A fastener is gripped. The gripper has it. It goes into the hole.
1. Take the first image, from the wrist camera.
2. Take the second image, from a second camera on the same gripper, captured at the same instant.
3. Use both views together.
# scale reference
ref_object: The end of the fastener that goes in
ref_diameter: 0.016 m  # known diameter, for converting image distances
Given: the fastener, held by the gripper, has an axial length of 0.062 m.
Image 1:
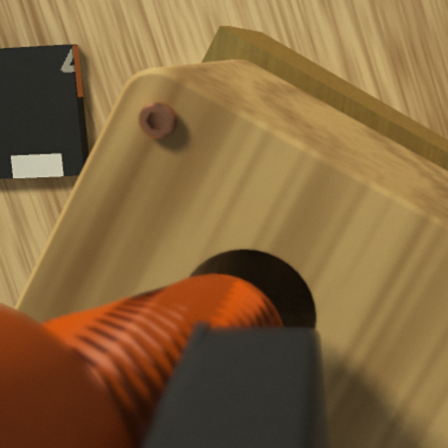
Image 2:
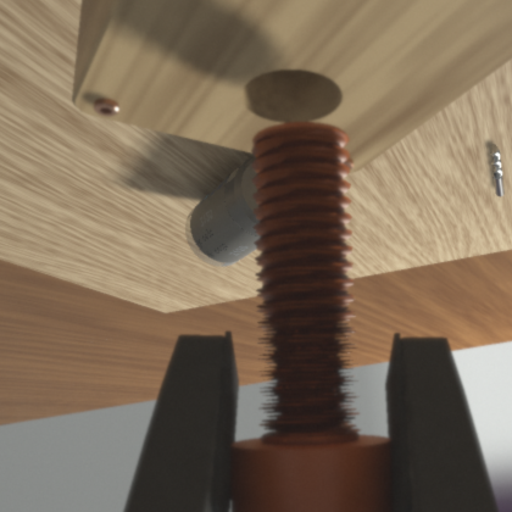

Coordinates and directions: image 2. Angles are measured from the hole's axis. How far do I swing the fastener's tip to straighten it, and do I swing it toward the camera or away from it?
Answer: 10°, away from the camera
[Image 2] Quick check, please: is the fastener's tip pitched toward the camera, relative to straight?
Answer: Yes
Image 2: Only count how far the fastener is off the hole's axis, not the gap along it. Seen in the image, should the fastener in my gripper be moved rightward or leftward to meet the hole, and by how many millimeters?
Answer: Leftward, 1.3 mm
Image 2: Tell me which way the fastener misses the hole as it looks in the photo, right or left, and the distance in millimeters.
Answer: Right, 1.3 millimeters
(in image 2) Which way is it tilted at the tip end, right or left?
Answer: left
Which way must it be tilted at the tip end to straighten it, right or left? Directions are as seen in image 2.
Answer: right
